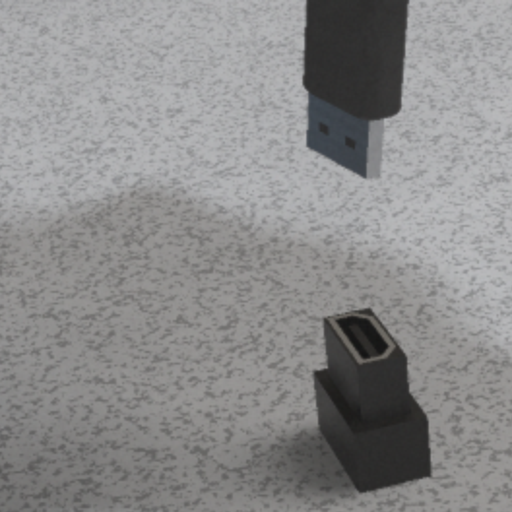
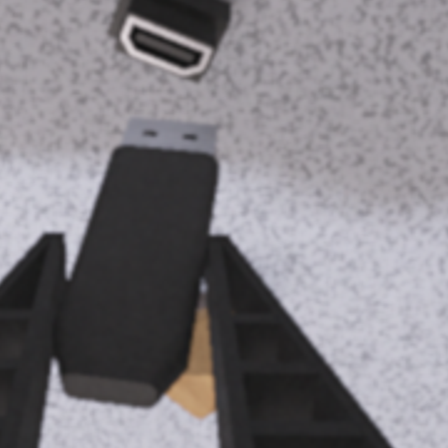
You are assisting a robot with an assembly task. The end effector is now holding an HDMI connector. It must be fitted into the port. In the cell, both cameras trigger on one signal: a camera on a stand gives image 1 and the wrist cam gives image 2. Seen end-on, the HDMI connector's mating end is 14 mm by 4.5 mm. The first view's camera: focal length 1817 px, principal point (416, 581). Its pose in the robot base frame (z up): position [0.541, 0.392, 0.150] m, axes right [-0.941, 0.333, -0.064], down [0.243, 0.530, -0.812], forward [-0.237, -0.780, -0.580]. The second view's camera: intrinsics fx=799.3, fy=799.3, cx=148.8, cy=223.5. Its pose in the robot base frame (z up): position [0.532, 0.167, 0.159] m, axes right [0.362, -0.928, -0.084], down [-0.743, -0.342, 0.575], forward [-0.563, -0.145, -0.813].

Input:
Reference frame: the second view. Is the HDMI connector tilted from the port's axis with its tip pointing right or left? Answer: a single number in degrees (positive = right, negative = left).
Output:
4

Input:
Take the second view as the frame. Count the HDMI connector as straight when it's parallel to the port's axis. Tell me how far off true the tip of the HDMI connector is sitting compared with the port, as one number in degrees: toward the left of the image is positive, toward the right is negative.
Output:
-4°

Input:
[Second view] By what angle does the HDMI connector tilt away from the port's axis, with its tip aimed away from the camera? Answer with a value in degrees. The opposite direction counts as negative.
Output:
-7

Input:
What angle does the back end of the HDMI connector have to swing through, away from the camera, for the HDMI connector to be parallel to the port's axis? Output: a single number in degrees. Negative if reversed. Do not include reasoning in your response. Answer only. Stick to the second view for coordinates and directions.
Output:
-7

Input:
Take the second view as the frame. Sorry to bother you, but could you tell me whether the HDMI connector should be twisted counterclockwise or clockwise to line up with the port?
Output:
Clockwise

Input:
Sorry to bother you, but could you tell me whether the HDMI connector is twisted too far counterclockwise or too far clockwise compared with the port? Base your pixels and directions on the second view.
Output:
Counterclockwise

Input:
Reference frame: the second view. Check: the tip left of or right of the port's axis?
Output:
Right

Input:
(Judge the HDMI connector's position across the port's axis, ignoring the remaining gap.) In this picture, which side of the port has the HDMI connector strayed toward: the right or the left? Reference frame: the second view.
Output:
It has strayed toward the right.

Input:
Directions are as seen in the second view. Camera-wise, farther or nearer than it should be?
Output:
Farther

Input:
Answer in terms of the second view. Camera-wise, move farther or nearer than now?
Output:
Nearer
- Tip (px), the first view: (347, 161)
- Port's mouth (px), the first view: (363, 336)
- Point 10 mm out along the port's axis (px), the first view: (358, 276)
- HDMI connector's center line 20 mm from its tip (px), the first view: (355, 24)
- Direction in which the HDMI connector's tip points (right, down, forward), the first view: [-0.08, 0.82, 0.57]
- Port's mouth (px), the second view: (164, 49)
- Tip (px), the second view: (173, 131)
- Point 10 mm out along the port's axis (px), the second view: (160, 72)
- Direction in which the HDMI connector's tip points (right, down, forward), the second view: [0.17, -0.66, 0.73]
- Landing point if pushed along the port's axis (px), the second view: (182, 62)
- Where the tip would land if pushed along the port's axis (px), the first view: (362, 323)

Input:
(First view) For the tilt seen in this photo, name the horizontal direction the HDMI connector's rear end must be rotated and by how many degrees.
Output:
Left, 8°

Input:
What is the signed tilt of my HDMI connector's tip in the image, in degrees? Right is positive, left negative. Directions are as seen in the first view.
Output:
-8°
